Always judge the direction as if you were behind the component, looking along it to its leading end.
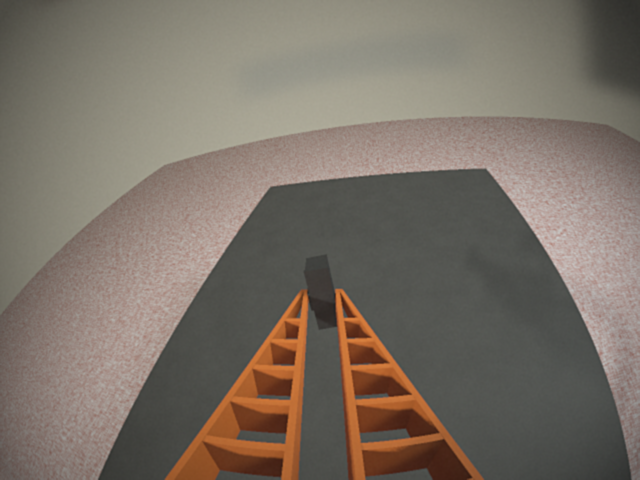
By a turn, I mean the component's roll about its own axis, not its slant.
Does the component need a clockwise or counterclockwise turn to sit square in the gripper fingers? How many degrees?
Clockwise, 11°
